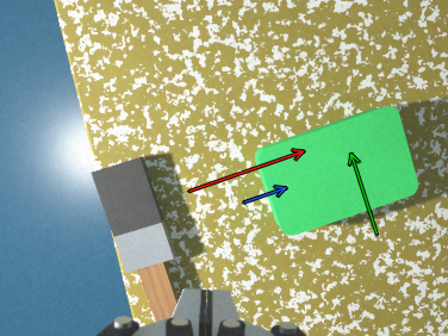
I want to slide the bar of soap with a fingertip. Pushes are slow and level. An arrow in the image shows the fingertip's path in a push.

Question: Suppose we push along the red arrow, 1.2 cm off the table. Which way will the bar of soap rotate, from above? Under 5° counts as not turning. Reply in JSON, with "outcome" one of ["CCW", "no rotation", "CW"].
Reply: {"outcome": "CW"}
